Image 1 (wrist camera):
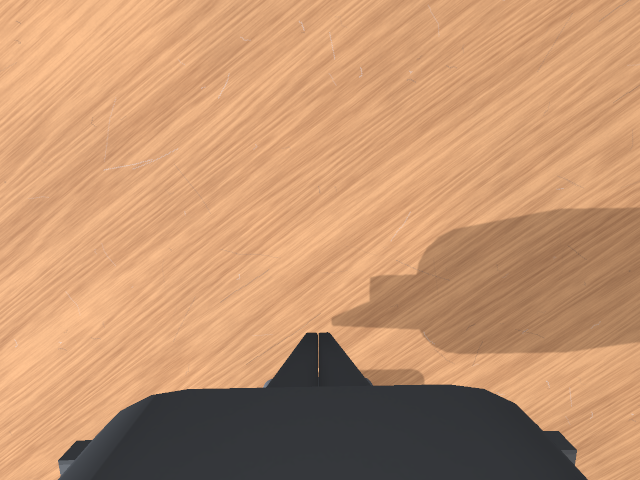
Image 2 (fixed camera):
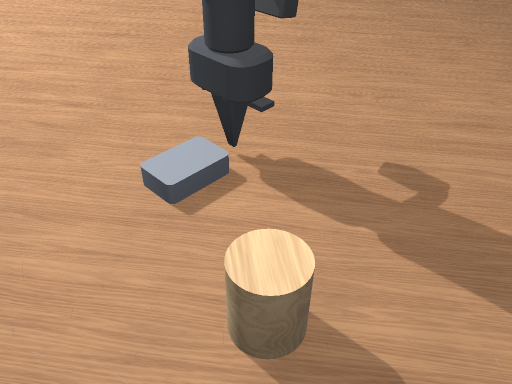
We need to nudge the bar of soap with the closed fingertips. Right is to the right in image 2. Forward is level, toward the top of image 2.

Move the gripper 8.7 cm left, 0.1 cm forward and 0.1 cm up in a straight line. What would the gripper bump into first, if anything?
The bar of soap
